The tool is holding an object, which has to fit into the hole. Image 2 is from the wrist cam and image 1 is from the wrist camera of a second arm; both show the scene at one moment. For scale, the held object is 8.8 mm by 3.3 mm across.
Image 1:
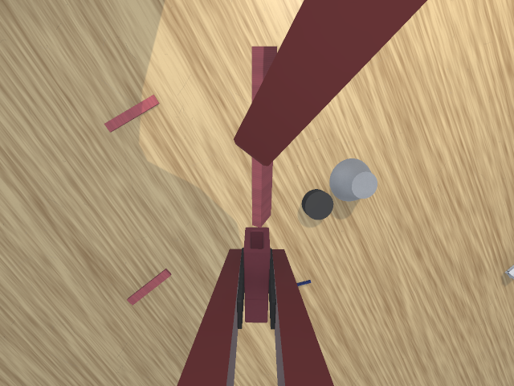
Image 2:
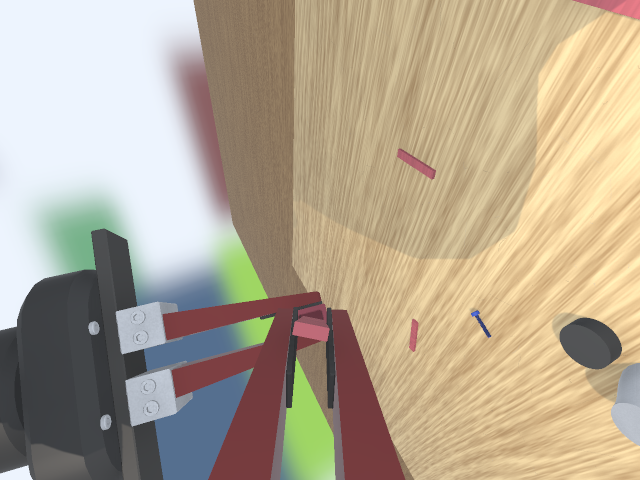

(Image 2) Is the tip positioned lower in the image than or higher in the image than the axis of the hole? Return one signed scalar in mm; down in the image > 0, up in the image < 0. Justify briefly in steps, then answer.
Tip at (313, 322), hole at (310, 318)
Gap along the axis ≈ 7.8 mm
Pushed straight in, it lands at (313, 321)
Its miss has a component of 3.3 px down in the image
Scale that way ≈ 2.44 px/mm
Offset = 3.3 / 2.44 = 1.4 mm
=> 1.4
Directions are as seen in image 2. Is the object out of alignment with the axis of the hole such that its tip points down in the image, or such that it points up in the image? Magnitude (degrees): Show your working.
Tip at (313, 322)
50 mm back along its center line: (311, 330)
If it were straight, that would be at (311, 330)
The difference has a component of 0.0 px up in the image
At about 4.05 px/mm, that's 0.0 / 4.05 = 0.0 mm
Its rear end leans asin(0.0 / 50) = 0° that way
=> 0°
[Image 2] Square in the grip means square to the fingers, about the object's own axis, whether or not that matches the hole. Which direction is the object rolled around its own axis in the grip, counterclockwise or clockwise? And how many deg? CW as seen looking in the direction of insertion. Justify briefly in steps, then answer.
Across its tip, its midline runs from (302, 320) to (323, 324)
Square in the fingers, that would run from (302, 321) to (324, 322)
So it's rolled about 10° clockwise
=> Clockwise, 10°
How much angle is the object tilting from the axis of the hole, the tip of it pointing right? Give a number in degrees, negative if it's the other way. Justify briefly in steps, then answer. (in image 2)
Tip at (313, 322)
50 mm back along its center line: (311, 330)
If it were straight, that would be at (311, 330)
The difference has a component of 0.0 px right
At about 3.92 px/mm, that's 0.0 / 3.92 = 0.0 mm
Its rear end leans asin(0.0 / 50) = 0° that way
=> 0
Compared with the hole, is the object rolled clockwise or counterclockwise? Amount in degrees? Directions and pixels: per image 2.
Clockwise, 25°
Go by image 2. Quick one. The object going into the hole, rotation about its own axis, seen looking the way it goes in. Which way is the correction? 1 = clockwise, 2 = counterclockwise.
2
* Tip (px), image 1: (261, 219)
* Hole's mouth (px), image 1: (257, 239)
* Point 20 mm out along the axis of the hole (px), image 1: (257, 189)
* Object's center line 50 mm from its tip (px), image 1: (264, 58)
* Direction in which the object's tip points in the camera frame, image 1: [-0.01, 0.88, 0.48]
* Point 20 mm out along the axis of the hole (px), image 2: (309, 319)
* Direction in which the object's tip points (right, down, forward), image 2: [-0.01, 0.19, 0.98]
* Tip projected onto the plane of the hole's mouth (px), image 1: (261, 238)
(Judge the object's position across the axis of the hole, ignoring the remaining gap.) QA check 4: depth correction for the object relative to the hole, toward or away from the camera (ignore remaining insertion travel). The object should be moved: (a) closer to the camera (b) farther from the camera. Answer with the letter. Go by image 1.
a
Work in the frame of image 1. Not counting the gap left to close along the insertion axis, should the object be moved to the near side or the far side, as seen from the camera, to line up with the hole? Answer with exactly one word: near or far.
near
